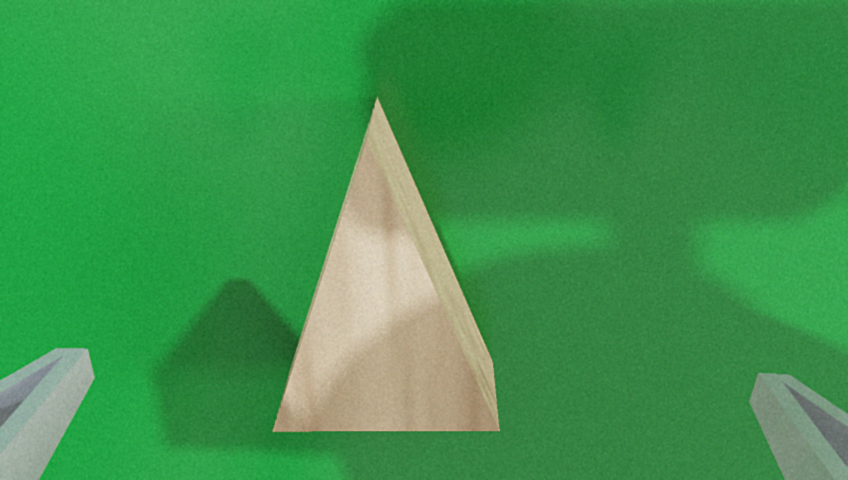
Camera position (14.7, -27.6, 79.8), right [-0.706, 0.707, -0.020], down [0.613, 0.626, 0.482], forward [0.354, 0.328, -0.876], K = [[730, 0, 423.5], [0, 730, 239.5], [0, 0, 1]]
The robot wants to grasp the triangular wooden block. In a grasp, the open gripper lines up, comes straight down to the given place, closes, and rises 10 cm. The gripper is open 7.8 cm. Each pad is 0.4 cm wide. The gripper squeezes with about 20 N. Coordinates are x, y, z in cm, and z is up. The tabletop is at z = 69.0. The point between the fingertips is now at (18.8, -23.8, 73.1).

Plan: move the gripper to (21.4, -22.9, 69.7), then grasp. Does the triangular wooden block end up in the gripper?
Yes.

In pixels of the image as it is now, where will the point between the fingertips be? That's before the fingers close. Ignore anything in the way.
(358, 361)

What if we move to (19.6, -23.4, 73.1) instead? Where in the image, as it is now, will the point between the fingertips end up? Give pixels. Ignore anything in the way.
(398, 427)
